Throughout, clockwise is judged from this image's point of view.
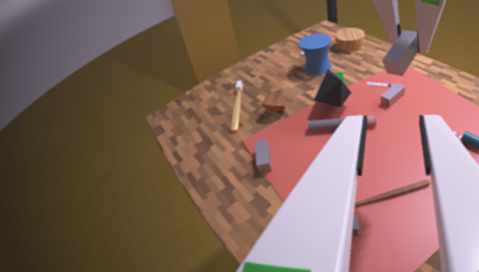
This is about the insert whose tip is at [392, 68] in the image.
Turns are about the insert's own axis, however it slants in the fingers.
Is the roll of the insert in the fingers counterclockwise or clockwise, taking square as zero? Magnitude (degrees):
10° counterclockwise
